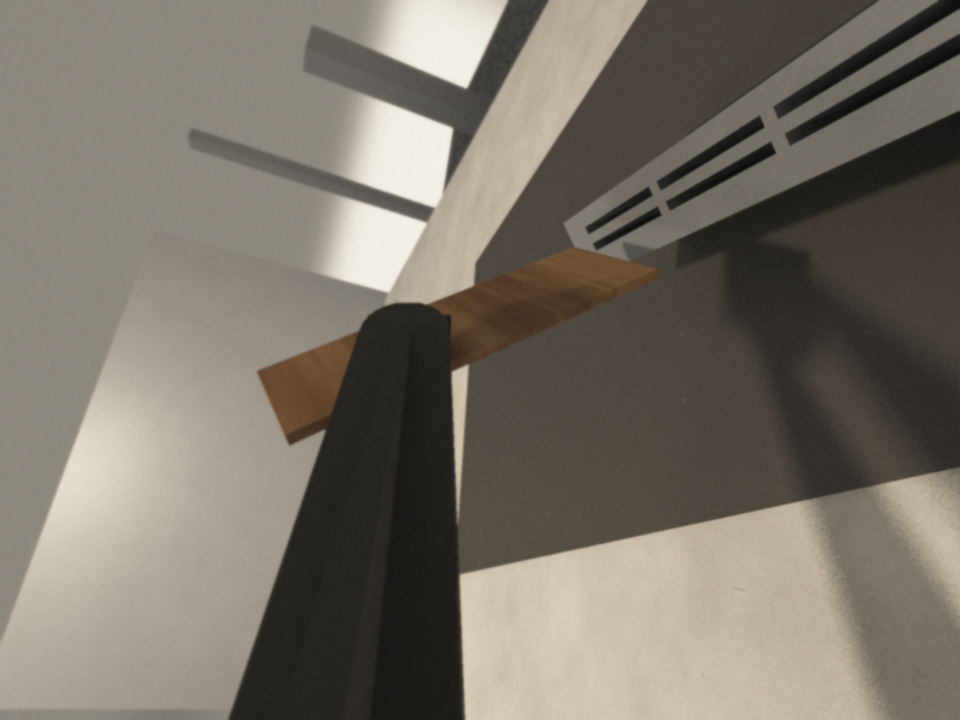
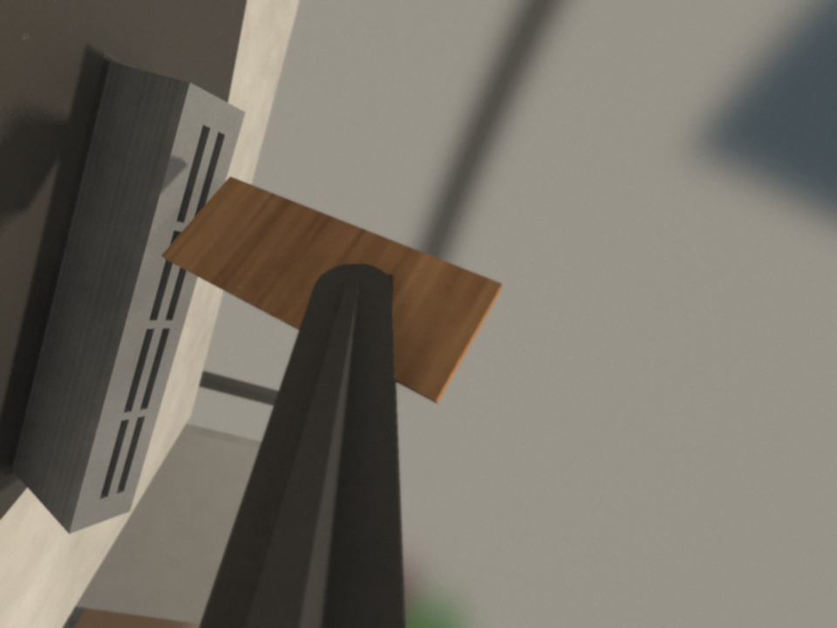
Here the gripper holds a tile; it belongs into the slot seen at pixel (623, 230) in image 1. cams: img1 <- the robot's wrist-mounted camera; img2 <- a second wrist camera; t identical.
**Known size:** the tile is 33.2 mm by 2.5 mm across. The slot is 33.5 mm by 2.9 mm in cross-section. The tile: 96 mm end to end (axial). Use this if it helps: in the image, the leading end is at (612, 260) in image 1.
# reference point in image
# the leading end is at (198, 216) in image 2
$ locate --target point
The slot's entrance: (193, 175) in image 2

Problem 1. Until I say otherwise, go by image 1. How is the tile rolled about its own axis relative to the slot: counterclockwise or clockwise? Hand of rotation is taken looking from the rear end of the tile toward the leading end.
clockwise

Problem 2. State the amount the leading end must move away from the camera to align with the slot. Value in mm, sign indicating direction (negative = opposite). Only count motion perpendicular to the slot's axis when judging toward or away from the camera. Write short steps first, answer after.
Image 1: leading end at (612, 260), slot at (623, 230)
Image 2: leading end at (198, 216), slot at (193, 175)
Let g be the gap along the axis, d the offset away from image 1's camera, and s the offset downward in image 1
s ≈ 6.6 mm
In image 1 it looks 5.8 mm out along the axis: 0.76 g + 0.65 d - 0.02 s = 5.8
In image 2 it looks 11.5 mm across the axis (down is positive): -1.0 d + 0.03 s = 11.5
Solving: g = 17.5 mm, d = -11.3 mm
=> 11.3

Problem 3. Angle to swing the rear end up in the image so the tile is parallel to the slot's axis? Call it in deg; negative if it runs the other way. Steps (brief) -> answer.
Leading end at (612, 260)
50 mm back along its center line: (459, 325)
If it were straight, that would be at (462, 334)
The difference has a component of 9.9 px up in the image
At about 4.08 px/mm, that's 9.9 / 4.08 = 2.4 mm
Its rear end leans asin(2.4 / 50) = 3° that way, so its leading end points down in the image
=> -3

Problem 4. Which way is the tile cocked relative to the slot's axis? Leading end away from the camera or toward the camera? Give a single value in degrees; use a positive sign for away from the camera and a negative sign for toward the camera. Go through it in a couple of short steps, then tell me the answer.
If it were straight, the tile would be seen about 52° from end-on
It's seen about 51° from end-on
Its rear end leans 52 - 51 = 1° toward the camera, so its leading end points away from the camera
=> 1

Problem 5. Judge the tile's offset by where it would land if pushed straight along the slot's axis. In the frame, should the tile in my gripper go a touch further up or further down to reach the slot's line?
up

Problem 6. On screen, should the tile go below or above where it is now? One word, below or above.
above

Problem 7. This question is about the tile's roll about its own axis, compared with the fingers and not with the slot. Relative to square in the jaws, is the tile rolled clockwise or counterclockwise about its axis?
counterclockwise
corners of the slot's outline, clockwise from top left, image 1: (592, 243), (657, 206), (662, 215), (596, 251)
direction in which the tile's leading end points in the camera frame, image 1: [0.85, -0.39, 0.37]
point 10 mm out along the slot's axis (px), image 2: (212, 182)
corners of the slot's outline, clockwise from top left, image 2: (203, 124), (210, 128), (183, 223), (176, 221)
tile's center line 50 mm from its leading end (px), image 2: (320, 272)
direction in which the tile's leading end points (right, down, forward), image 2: [-0.85, -0.39, 0.37]
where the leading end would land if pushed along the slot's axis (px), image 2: (165, 201)
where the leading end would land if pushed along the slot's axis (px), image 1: (656, 239)

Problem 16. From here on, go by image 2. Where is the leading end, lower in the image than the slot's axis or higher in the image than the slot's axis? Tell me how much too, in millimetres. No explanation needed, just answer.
lower, 11.8 mm
